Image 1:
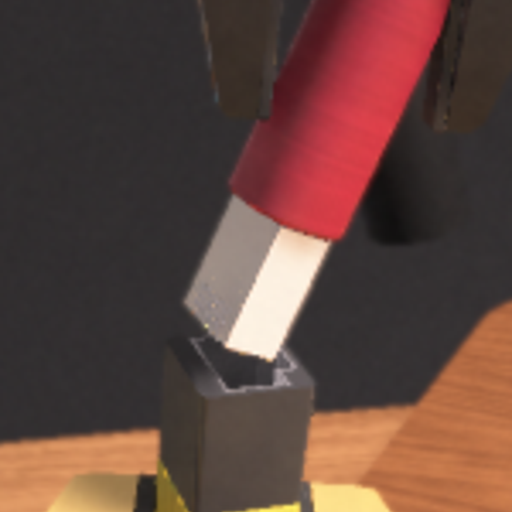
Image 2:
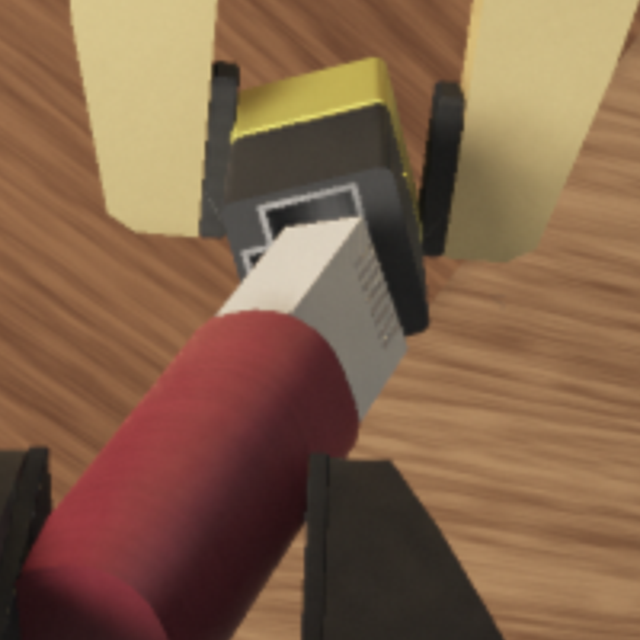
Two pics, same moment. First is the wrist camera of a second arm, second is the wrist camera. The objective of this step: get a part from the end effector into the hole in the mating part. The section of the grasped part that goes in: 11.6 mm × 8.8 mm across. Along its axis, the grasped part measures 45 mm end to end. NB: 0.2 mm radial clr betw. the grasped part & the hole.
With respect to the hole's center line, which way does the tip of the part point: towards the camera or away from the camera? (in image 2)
Towards

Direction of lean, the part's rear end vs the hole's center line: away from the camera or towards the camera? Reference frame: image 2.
Away

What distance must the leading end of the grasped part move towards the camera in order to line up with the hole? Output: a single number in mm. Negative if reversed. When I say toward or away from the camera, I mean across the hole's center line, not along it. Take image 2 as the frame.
0

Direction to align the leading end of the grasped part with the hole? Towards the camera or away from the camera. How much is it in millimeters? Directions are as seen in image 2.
0 mm

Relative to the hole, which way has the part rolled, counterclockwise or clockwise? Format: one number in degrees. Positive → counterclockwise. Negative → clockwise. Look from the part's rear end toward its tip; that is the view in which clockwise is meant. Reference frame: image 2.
4

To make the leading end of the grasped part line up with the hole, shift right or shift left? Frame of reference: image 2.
Left

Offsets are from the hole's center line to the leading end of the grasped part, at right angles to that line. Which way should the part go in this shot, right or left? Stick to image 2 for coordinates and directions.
It should go left.

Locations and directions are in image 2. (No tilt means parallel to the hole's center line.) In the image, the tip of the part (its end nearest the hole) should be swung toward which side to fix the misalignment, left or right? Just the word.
left
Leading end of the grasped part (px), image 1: (227, 332)
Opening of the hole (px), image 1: (238, 361)
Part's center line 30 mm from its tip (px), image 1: (341, 88)
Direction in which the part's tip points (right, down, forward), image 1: [-0.41, 0.87, 0.27]
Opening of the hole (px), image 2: (326, 269)
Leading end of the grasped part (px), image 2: (348, 287)
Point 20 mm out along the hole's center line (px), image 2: (325, 376)
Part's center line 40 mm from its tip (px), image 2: (129, 594)
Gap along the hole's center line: 4 mm
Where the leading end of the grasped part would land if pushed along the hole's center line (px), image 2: (348, 268)
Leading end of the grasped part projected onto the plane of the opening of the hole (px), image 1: (224, 361)

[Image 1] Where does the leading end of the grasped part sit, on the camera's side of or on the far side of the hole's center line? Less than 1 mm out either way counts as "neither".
neither
